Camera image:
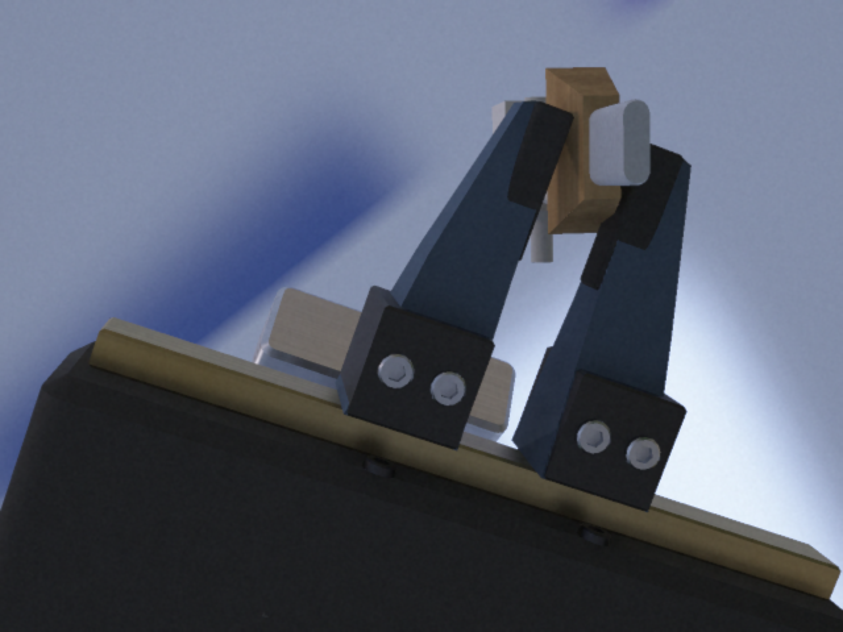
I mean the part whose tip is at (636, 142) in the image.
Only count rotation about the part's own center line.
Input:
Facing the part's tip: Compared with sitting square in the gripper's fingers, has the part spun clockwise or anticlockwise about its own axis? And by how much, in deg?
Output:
21 degrees anticlockwise
